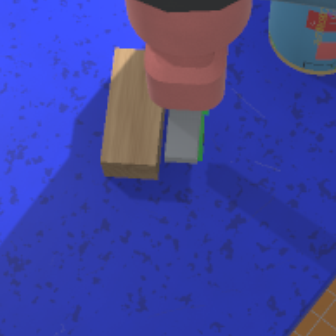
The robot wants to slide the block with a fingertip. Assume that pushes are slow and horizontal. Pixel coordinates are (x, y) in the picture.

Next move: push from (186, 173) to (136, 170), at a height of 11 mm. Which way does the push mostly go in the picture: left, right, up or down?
left

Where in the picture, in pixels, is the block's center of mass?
(136, 113)

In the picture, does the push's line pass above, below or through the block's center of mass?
Below it

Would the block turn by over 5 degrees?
Yes
